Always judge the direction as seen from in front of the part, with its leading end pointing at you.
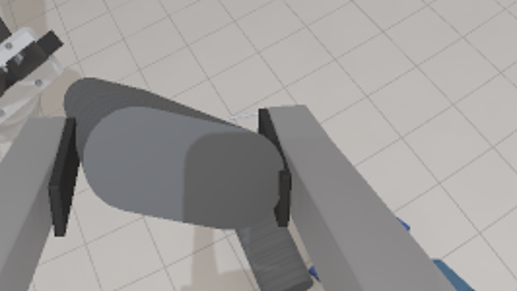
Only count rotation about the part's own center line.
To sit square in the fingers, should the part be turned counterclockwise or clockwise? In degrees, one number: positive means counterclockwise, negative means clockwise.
-16
